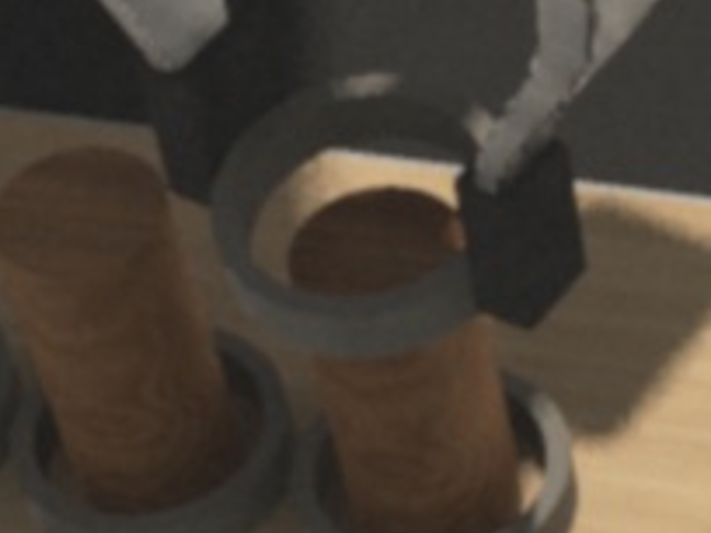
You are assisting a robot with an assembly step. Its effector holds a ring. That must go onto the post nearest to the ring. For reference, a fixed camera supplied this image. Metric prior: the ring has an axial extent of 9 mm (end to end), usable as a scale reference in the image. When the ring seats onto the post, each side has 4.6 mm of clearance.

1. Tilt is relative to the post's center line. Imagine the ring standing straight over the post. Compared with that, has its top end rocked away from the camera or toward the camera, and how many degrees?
Toward the camera, 5 degrees.
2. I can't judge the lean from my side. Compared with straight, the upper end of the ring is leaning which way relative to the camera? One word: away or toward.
toward
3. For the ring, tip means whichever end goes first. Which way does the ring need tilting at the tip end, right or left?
Left
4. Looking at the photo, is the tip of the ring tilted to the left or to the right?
To the right.
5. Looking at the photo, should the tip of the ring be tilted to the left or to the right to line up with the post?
To the left.
